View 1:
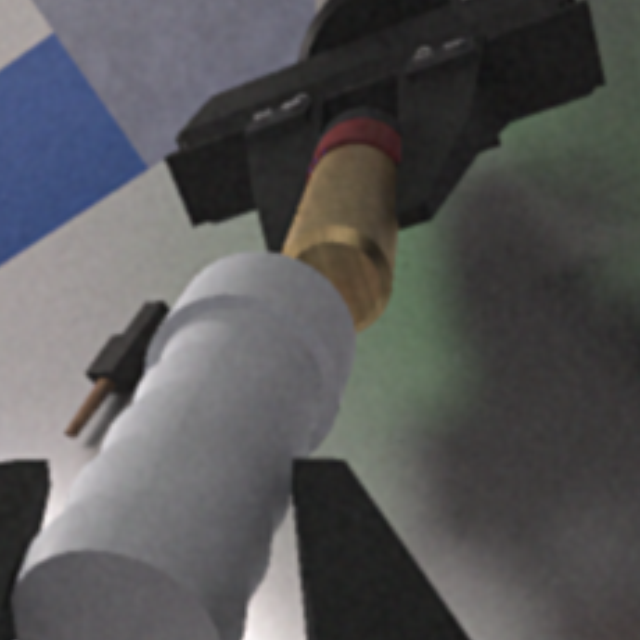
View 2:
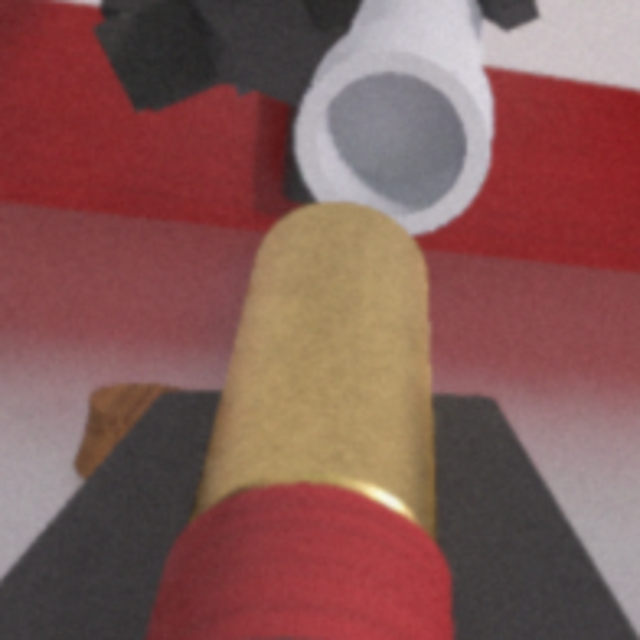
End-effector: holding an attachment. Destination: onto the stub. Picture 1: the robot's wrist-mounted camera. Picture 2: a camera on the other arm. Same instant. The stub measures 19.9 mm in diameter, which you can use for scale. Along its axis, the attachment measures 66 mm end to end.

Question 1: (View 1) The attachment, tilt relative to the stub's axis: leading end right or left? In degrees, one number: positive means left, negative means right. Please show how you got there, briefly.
Leading end at (265, 338)
50 mm back along its center line: (164, 540)
If it were straight, that would be at (196, 533)
The difference has a component of 29.5 px left
At about 9.61 px/mm, that's 29.5 / 9.61 = 3.1 mm
Its rear end leans asin(3.1 / 50) = 4° that way, so its leading end points right
Answer: -4

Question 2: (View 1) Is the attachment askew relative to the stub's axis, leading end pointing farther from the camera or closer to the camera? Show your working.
If it were straight, the attachment would be seen about 25° from end-on
It's seen about 28° from end-on
Its rear end leans 28 - 25 = 3° farther from the camera, so its leading end points closer to the camera
Answer: closer

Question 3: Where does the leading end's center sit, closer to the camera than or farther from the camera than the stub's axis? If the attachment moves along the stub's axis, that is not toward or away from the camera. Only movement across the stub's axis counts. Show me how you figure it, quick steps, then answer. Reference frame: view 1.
View 1: leading end at (265, 338), stub at (332, 287)
View 2: leading end at (391, 146), stub at (341, 274)
Let g be the gap along the axis, d the offset away from view 1's camera, and s the offset to the right in view 1
s ≈ -7.7 mm
In view 1 it looks 9.2 mm out along the axis: 0.37 g + 0.93 d + 0.05 s = 9.2
In view 2 it looks 17.8 mm out along the axis: 0.43 g - 0.68 d - 0.6 s = 17.8
Solving: g = 28.8 mm, d = -1.2 mm
Answer: closer
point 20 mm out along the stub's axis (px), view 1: (320, 335)
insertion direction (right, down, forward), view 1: [0.15, -0.51, 0.84]
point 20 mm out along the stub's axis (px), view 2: (347, 209)
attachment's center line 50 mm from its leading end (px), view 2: (416, 48)
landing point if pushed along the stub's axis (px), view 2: (389, 232)
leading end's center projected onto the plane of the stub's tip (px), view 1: (290, 267)

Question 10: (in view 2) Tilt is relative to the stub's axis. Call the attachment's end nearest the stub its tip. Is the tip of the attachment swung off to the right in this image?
No.
